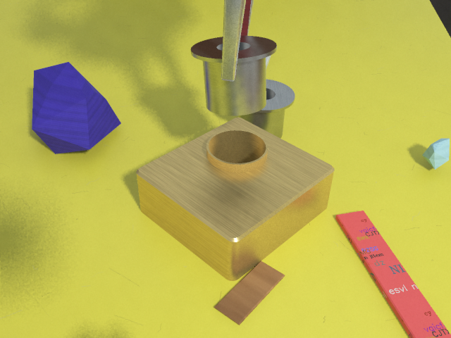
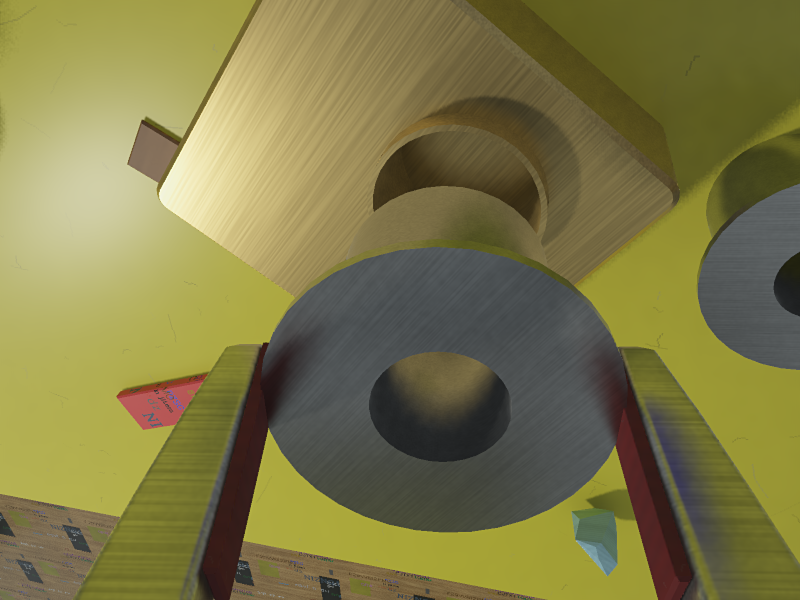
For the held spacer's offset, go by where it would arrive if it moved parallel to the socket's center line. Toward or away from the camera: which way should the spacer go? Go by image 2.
Away from the camera
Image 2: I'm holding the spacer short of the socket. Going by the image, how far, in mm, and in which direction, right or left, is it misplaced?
2 mm, right
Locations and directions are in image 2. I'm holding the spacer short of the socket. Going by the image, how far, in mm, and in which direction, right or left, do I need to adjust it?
2 mm, left
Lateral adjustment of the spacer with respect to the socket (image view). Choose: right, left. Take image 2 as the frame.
Left
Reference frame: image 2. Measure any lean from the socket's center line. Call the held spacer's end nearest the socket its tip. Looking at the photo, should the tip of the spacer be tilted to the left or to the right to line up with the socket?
To the right.
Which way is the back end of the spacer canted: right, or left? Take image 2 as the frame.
It's canted right.
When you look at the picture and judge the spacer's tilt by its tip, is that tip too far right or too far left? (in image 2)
The tip is too far left.
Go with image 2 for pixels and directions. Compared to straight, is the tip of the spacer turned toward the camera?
No
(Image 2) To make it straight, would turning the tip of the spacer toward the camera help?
Yes
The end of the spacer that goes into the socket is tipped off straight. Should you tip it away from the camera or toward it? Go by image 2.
toward
